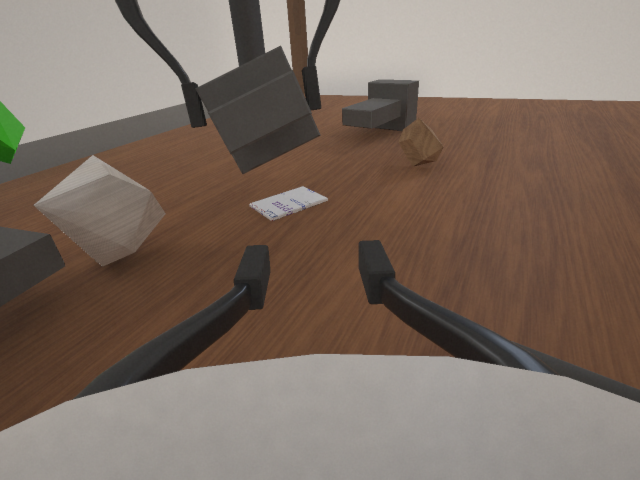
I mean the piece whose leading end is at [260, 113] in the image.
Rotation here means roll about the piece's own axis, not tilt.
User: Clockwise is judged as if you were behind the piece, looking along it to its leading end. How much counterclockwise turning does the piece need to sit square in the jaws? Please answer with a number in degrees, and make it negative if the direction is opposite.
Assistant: +17.0

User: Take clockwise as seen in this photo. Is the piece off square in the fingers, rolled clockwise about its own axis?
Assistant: no

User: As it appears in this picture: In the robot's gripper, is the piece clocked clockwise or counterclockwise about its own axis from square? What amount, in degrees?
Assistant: counterclockwise, 17.0 degrees
